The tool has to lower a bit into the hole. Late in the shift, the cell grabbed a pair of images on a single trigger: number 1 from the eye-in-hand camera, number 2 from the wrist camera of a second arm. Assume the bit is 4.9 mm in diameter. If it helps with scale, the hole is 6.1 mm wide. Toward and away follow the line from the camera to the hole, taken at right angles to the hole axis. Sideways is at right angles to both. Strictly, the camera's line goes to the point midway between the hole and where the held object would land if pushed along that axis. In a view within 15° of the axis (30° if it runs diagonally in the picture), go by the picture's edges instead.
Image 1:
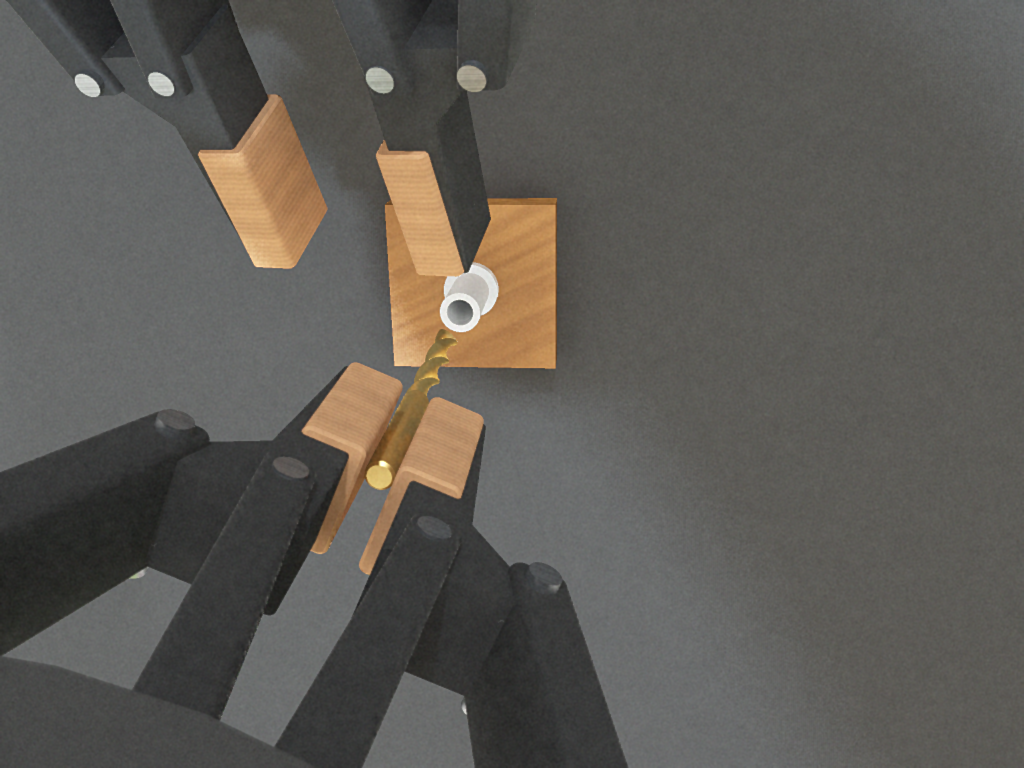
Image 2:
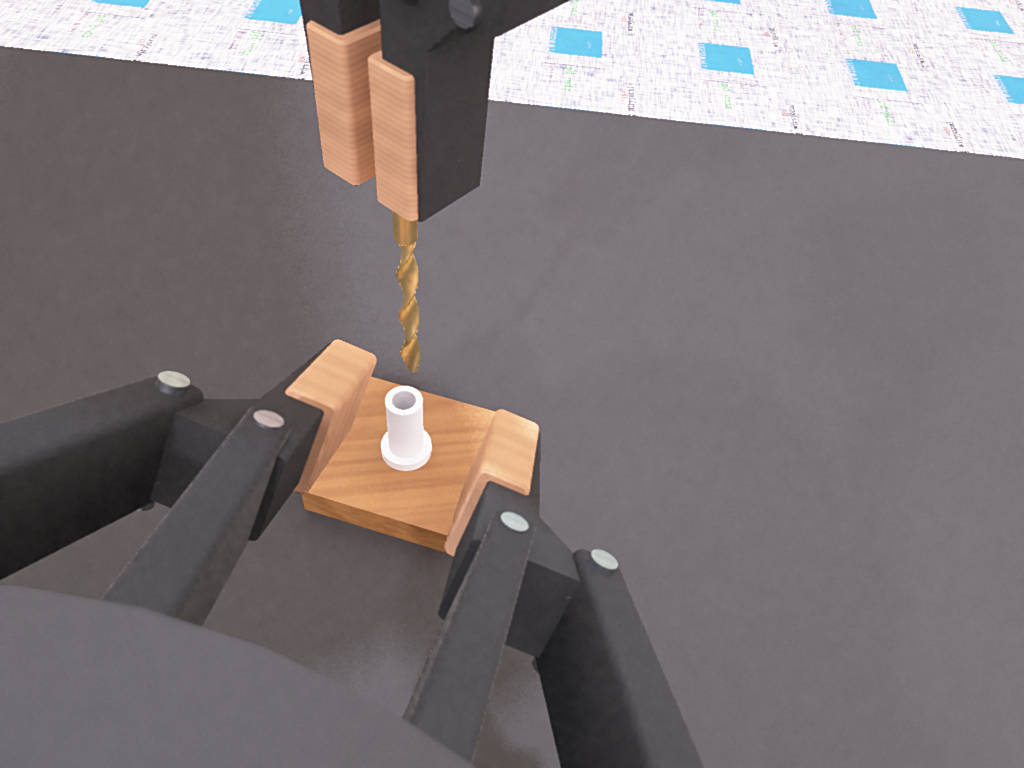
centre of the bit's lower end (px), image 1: [448, 337]
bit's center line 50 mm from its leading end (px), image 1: [404, 425]
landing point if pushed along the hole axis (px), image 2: [412, 394]
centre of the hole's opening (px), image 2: [403, 400]
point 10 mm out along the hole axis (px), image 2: [402, 373]

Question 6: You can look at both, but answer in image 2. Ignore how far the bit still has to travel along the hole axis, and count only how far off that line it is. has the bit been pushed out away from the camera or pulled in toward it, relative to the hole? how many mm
pushed out away from the camera, 1.7 mm

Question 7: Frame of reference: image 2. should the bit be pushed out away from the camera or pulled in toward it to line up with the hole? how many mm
pulled in toward the camera, 1.7 mm

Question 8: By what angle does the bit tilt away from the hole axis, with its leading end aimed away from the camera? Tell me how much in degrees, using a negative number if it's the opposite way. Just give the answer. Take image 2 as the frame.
0
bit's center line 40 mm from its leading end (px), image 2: [405, 234]
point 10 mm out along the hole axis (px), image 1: [453, 325]

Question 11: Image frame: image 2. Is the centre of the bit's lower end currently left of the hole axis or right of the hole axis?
right
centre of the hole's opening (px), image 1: [460, 312]
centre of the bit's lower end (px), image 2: [410, 365]
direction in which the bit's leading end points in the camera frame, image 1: [0.09, -0.35, 0.93]
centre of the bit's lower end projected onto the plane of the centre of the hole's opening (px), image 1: [455, 322]
